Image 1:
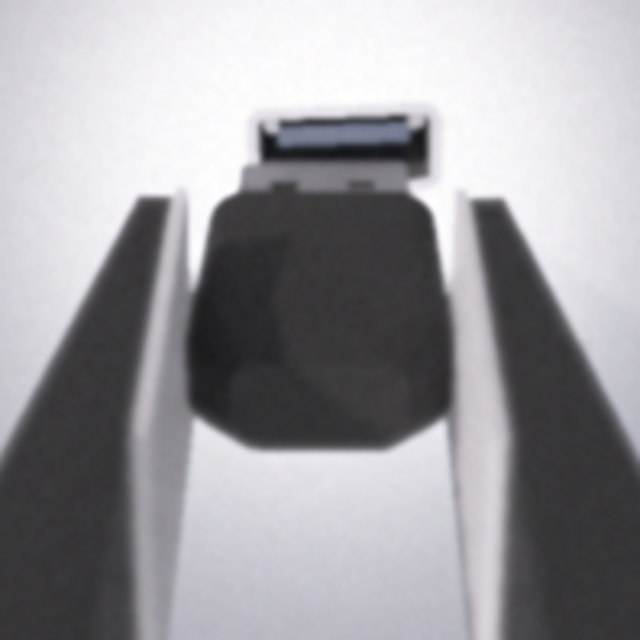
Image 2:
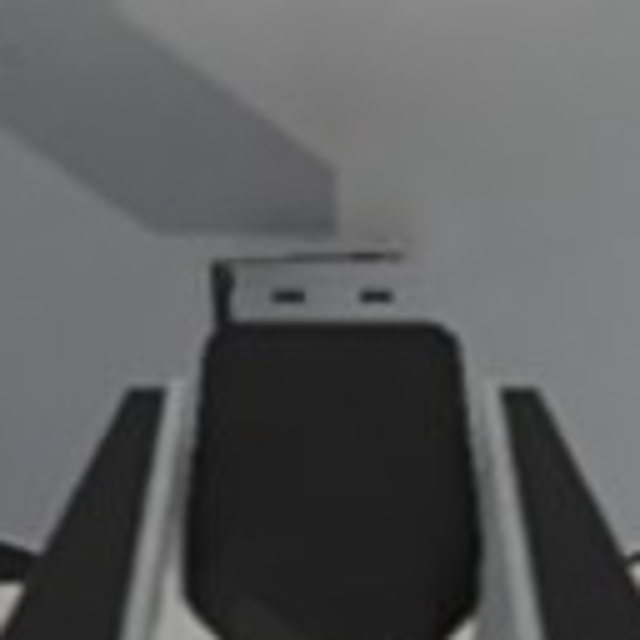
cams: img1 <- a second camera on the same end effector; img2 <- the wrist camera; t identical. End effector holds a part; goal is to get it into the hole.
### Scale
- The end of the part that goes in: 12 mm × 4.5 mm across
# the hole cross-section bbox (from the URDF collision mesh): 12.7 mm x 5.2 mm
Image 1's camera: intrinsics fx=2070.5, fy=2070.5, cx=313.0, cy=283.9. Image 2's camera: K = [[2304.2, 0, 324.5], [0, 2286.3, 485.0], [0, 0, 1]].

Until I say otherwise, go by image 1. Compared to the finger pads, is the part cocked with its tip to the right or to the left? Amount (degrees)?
0 degrees
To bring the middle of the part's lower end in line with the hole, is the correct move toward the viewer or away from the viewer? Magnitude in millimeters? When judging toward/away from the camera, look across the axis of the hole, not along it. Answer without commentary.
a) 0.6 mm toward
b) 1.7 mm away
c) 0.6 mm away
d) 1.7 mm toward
d
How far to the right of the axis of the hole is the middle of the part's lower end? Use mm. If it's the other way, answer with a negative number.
-1.6
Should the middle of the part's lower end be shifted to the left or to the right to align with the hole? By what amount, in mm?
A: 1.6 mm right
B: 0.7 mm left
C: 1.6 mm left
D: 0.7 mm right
A
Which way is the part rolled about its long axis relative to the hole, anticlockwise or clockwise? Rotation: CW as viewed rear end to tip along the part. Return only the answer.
Clockwise
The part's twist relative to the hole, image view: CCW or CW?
CW
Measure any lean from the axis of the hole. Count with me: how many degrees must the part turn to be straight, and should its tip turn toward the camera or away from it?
4 degrees, toward the camera.
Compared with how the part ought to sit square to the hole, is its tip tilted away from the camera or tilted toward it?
Away from the camera
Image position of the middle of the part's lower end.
[323, 192]
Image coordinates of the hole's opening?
[344, 149]
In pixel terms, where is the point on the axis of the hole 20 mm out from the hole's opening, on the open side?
[346, 253]
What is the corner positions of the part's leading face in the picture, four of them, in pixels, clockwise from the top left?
[239, 161], [407, 162], [406, 223], [239, 221]
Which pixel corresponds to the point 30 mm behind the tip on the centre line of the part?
[320, 343]
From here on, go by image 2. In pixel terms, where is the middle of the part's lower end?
[331, 292]
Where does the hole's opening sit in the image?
[308, 293]
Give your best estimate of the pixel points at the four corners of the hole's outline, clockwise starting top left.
[208, 259], [404, 252], [406, 326], [213, 333]
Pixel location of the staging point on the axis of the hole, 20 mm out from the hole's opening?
[304, 416]
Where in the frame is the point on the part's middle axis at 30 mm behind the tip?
[332, 531]
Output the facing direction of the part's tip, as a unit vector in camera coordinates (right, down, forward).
[0.00, -0.49, 0.87]
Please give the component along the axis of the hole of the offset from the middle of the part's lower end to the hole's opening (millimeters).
4.4 mm
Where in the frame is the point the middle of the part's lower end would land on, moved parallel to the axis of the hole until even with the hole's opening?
[331, 268]
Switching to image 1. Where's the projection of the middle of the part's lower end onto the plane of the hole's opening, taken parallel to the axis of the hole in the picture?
[323, 171]
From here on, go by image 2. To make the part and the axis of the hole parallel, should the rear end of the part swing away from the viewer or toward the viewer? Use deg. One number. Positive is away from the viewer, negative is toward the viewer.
-4
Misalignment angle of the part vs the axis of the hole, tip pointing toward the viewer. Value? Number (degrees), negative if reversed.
4
